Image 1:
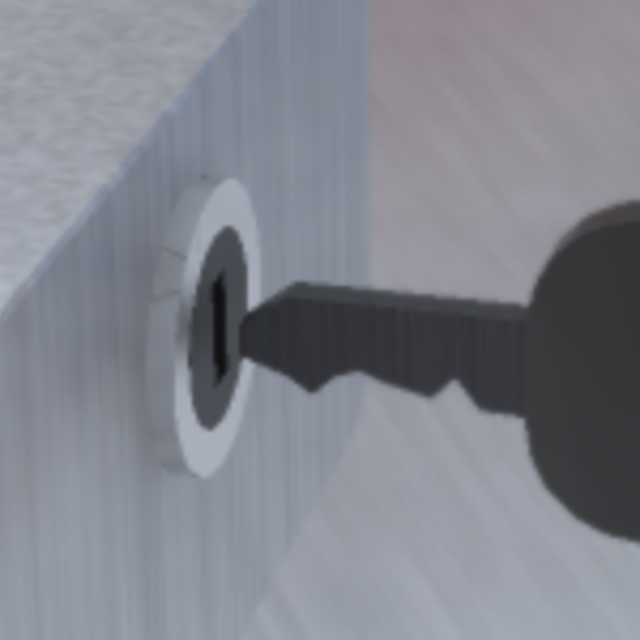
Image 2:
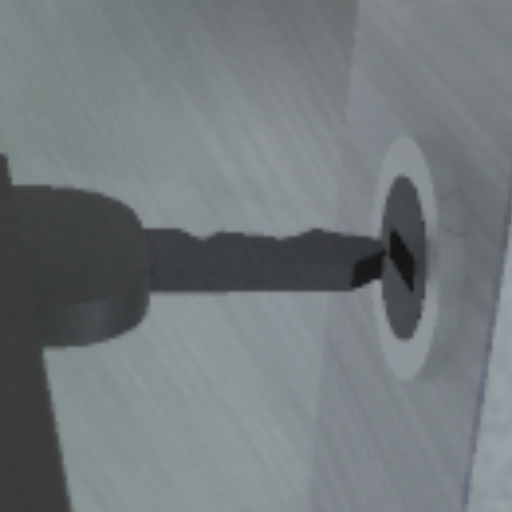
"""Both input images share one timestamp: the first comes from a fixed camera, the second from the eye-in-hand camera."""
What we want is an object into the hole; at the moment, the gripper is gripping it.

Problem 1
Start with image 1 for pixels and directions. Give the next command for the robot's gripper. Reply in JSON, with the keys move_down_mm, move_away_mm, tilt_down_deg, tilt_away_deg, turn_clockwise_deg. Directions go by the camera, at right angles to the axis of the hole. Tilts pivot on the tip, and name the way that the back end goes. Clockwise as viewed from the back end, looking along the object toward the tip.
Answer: {"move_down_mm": -0.1, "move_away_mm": -0.1, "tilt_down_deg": 0, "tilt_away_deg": 0, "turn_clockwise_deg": 0}
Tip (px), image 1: (244, 333)
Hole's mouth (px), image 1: (219, 328)
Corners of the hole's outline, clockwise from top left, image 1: (223, 267), (226, 370), (214, 389), (210, 285)
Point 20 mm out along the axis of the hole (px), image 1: (535, 361)
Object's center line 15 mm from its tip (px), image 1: (481, 357)
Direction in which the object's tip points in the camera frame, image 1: [-0.99, -0.10, 0.08]
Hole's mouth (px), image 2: (402, 258)
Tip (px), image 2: (380, 257)
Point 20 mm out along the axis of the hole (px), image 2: (141, 261)
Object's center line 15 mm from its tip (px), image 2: (185, 259)
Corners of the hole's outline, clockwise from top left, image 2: (392, 223), (416, 261), (412, 294), (388, 255)
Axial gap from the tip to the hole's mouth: 1.6 mm
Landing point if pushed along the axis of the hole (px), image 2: (401, 257)
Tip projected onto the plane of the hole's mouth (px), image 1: (219, 330)

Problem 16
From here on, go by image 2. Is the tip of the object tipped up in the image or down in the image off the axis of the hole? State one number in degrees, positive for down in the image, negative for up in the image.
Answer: 0

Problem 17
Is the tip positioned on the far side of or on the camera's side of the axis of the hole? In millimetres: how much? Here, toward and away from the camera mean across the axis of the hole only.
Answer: 0.1 mm to the far side
